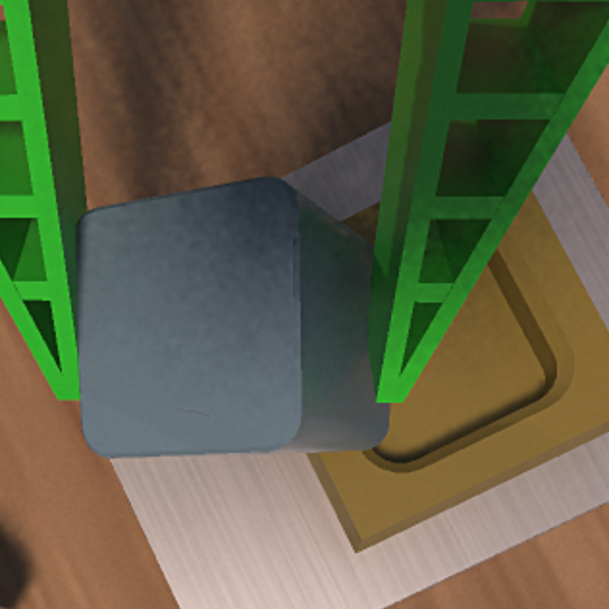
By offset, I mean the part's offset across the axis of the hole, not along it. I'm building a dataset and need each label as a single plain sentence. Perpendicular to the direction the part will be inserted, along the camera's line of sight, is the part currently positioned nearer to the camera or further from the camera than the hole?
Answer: It is positioned nearer to the camera.
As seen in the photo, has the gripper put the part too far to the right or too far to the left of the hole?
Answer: It has put it too far to the left.
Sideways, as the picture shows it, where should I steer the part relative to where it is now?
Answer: Further right
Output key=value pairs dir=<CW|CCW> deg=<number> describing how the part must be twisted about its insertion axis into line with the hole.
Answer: dir=CCW deg=27.3
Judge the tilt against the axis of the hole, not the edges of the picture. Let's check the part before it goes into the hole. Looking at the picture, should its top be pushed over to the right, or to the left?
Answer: Right
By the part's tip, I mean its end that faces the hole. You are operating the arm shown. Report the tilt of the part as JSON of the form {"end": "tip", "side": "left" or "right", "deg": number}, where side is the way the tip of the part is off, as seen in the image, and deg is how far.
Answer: {"end": "tip", "side": "right", "deg": 16.7}
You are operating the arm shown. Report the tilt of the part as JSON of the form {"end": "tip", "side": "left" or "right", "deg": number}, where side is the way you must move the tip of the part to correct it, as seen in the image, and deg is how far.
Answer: {"end": "tip", "side": "left", "deg": 16.7}
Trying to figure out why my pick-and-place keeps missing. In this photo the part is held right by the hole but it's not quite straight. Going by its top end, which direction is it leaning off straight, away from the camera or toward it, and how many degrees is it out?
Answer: Toward the camera, 18.8°
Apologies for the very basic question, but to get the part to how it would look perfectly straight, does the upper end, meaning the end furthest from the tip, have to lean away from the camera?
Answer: Yes
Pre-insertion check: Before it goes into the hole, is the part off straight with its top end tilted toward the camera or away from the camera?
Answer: Its top end is tilted 18.8° toward the camera.
